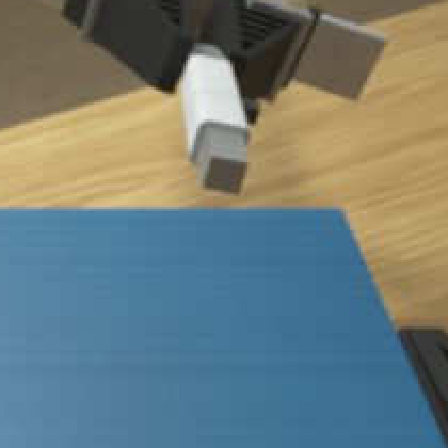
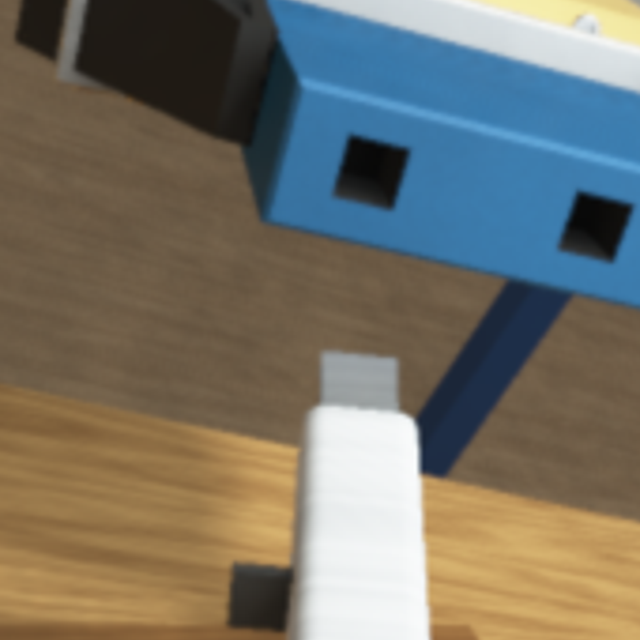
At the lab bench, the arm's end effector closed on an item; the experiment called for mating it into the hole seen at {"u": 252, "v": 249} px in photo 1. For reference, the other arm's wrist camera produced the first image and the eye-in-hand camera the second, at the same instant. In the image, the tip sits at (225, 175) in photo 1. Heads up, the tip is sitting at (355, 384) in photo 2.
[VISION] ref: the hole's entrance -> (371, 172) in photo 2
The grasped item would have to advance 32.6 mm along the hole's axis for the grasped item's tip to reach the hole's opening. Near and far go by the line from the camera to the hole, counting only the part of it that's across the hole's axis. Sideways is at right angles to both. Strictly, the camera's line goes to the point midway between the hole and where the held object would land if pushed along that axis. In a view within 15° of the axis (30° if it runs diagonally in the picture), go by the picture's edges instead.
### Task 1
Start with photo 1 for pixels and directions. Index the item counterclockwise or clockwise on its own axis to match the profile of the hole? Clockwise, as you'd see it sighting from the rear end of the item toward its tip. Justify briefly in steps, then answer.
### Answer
Across its tip, its midline runs from (206, 172) to (244, 179)
Matched to the hole, that would run from (205, 174) to (245, 176)
So it's rolled about 9° counterclockwise
Answer: clockwise
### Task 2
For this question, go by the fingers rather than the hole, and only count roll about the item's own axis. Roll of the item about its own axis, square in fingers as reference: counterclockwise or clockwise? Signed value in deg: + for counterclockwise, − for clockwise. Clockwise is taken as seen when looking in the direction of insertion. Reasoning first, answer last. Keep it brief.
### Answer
Across its tip, its midline runs from (206, 172) to (244, 179)
Square in the fingers, that would run from (206, 169) to (243, 181)
So it's rolled about 7° clockwise
Answer: -7
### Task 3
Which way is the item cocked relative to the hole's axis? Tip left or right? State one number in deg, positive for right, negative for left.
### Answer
-2
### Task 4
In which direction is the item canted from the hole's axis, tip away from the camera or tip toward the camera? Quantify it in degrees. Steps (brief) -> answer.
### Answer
Tip at (225, 175)
50 mm back along its center line: (206, 75)
If it were straight, that would be at (187, 40)
The difference has a component of 36.7 px away from the camera
At about 3.89 px/mm, that's 36.7 / 3.89 = 9.4 mm
Its rear end leans asin(9.4 / 50) = 11° that way, so its tip points toward the camera
Answer: toward, 11 degrees
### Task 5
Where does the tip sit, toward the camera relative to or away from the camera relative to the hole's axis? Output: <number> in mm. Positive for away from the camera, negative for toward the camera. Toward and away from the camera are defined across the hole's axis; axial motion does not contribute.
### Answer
12.2
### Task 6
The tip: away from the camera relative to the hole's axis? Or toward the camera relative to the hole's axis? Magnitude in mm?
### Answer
away, 12.2 mm
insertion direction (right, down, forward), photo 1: [0.00, 0.60, -0.80]
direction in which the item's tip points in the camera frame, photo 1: [-0.10, 0.46, -0.88]
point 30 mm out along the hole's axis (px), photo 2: (419, 264)
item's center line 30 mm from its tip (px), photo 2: (354, 589)
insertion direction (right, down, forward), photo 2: [-0.14, -0.47, 0.87]
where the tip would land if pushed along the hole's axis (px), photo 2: (314, 267)
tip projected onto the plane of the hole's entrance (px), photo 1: (262, 311)
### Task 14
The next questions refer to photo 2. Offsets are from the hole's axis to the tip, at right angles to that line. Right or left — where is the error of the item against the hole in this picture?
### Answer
Left
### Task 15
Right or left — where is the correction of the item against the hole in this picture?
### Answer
Right
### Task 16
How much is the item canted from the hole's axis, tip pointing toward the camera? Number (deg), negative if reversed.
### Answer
4
